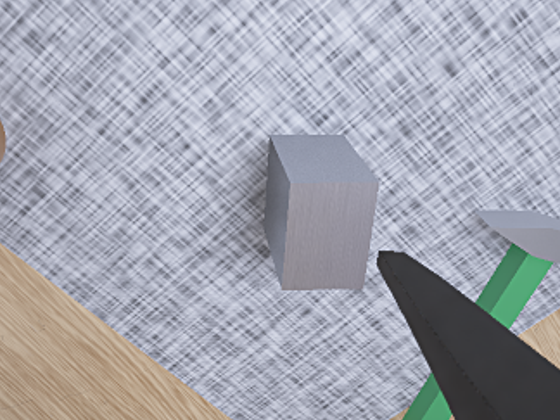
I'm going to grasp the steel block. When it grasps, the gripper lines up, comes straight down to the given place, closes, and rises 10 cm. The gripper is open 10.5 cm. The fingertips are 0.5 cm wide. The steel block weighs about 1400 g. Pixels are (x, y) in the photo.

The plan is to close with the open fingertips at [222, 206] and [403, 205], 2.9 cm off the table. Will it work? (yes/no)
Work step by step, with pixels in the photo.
Way in: clear.
The fingers overlap it by 3.4 cm from their tips.
Width at the pads: 4.4 cm
Once gripped, the pads press on it head-on.
Weight: about 1400 g
Center of mass: [314, 208], 0.1 cm horizontally from the middle of where it's gripped
The pads can hold that.
Answer: yes
